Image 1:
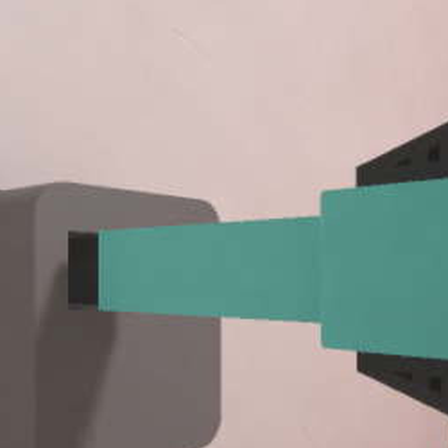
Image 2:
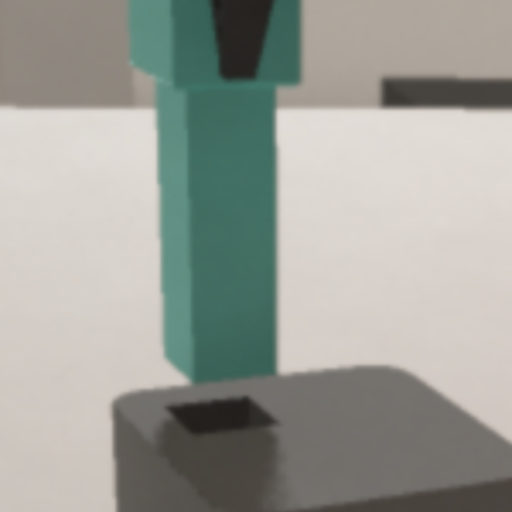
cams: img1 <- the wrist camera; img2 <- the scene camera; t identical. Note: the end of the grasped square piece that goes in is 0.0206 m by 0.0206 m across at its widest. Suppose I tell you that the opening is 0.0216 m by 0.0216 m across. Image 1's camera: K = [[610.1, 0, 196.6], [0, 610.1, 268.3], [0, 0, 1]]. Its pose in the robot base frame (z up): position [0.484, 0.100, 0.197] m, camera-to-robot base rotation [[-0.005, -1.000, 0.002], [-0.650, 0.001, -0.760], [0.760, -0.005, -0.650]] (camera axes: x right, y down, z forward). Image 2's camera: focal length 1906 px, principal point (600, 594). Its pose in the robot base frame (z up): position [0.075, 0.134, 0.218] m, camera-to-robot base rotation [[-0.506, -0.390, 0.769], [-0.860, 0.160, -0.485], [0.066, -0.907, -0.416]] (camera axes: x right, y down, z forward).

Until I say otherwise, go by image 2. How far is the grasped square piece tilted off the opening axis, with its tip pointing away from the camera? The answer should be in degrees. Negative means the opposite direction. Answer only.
0
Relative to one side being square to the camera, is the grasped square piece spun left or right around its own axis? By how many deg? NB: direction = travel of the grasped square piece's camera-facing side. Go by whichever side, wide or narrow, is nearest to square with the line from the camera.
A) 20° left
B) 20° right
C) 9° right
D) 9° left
B
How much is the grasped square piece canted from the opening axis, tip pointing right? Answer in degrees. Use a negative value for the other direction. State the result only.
0
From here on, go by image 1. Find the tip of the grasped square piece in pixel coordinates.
(127, 270)
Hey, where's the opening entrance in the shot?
(98, 270)
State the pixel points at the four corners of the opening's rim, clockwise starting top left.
(68, 231), (126, 234), (126, 306), (68, 310)
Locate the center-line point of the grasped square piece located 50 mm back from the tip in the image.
(283, 269)
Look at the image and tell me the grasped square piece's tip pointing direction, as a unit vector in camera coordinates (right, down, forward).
[-0.76, 0.00, 0.65]
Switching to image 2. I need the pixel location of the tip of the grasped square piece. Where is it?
(220, 366)
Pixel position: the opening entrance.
(221, 415)
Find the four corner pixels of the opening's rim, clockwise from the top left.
(162, 406), (248, 396), (281, 424), (193, 435)
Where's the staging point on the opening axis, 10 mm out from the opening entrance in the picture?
(220, 374)
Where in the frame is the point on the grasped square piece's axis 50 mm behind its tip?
(216, 152)
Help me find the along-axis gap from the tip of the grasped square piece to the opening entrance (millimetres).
12.1 mm
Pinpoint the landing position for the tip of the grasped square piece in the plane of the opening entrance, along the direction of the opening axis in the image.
(221, 415)
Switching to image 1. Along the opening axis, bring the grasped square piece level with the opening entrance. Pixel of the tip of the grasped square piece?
(98, 270)
